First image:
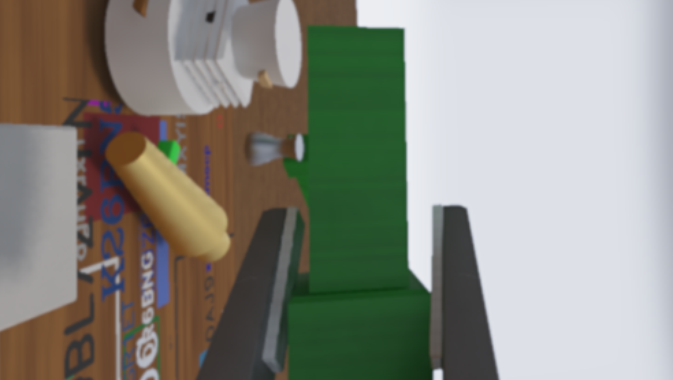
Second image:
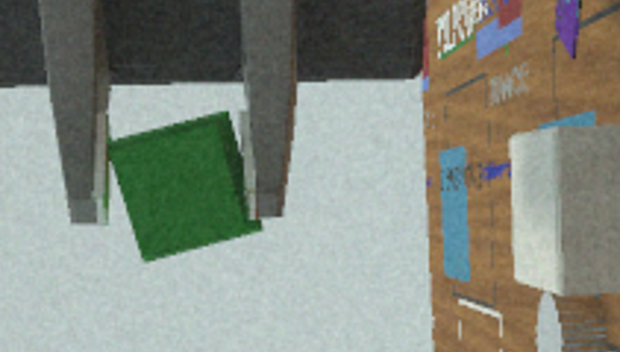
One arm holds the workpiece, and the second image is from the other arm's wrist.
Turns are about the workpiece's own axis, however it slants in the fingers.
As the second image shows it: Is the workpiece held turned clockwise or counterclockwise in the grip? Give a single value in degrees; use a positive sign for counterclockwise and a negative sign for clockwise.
13
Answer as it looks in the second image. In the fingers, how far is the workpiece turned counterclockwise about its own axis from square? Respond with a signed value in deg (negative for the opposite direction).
13
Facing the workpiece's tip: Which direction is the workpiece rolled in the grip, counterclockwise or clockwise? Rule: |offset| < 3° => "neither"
counterclockwise
